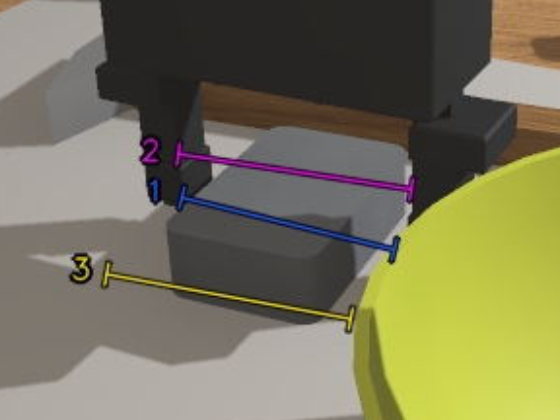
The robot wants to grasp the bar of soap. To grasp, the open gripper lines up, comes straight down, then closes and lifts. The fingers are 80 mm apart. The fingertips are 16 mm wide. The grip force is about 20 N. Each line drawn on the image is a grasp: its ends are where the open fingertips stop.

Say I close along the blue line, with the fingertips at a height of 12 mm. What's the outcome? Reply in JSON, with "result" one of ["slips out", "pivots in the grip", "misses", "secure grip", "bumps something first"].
{"result": "secure grip"}
